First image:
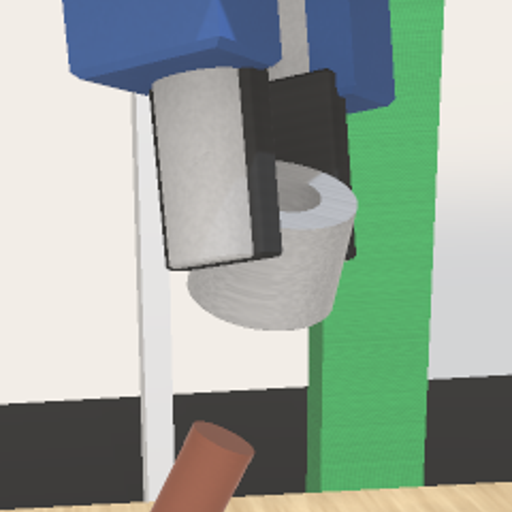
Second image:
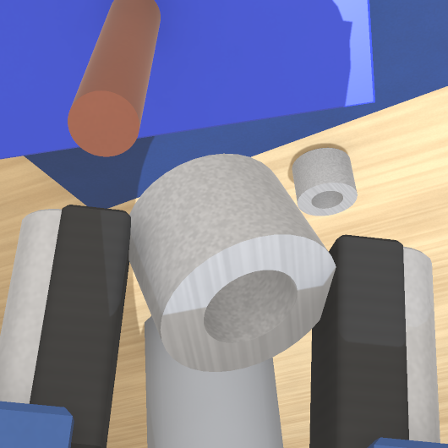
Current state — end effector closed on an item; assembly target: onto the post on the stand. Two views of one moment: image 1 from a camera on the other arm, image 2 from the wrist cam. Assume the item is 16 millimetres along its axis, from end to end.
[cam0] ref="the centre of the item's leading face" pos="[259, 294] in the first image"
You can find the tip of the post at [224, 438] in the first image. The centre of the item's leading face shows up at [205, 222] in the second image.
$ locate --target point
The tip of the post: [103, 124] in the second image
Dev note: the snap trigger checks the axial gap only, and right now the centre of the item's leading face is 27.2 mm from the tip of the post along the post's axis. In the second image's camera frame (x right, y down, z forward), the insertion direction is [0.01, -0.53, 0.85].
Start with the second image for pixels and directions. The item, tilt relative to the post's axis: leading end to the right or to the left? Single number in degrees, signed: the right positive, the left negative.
-22

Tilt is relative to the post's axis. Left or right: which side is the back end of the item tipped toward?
Right

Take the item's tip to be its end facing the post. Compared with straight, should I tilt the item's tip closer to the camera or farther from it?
Farther from the camera.
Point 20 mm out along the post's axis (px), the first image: [277, 333]
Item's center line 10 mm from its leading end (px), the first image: [272, 233]
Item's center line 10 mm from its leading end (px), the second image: [231, 272]
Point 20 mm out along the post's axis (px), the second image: [86, 182]
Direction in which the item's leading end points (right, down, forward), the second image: [-0.33, -0.63, 0.70]
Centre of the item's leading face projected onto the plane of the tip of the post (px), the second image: [206, 136]
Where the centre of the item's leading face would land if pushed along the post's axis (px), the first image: [183, 447]
